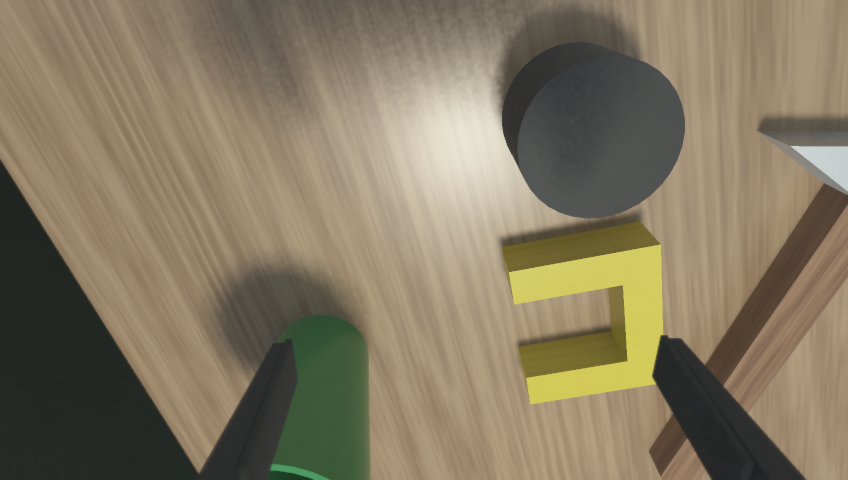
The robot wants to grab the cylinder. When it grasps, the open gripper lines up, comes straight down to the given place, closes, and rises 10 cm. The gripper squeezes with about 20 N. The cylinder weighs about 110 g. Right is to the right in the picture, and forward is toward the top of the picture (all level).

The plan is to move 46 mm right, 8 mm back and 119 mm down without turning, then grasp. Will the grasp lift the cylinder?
No
